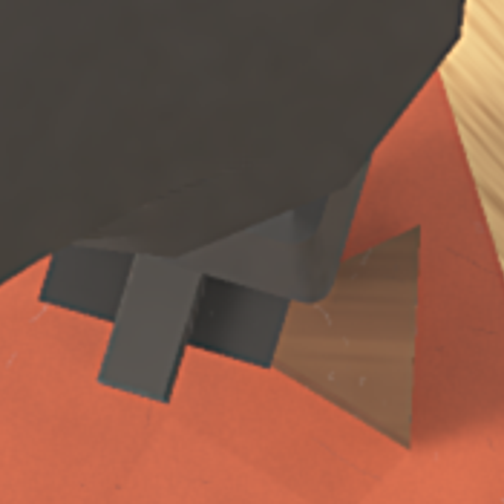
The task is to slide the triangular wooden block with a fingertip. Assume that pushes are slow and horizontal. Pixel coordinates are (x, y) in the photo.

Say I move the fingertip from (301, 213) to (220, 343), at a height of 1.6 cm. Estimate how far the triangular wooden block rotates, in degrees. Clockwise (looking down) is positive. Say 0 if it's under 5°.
-23
